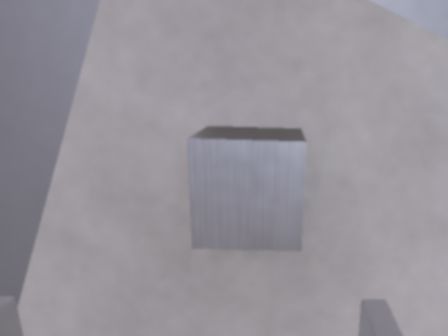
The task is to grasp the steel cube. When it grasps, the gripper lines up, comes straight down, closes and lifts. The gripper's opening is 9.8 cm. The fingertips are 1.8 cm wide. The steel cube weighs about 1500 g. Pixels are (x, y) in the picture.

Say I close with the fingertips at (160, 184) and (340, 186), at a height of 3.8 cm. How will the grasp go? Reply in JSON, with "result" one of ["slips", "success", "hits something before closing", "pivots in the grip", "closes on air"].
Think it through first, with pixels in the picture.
Way in: clear.
The fingers overlap it by 1.9 cm from their tips.
Width at the pads: 5.6 cm
Once gripped, the pads press on it head-on.
Weight: about 1500 g
Center of mass: (251, 183), 0.2 cm horizontally from the middle of where it's gripped
The pads can hold that.
Answer: {"result": "success"}
